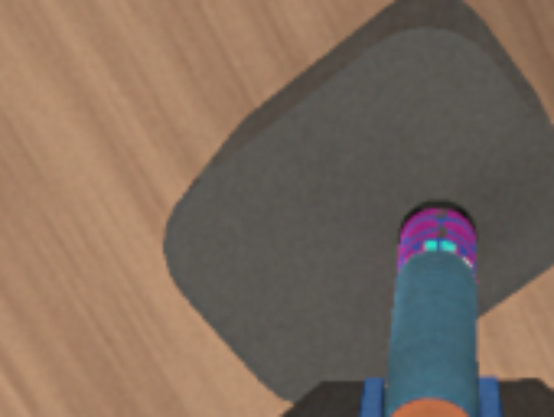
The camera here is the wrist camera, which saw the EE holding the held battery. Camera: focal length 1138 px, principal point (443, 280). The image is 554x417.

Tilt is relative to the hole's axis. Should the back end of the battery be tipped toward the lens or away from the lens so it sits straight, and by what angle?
Toward the lens, 10°
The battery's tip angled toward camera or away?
toward
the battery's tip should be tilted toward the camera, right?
no
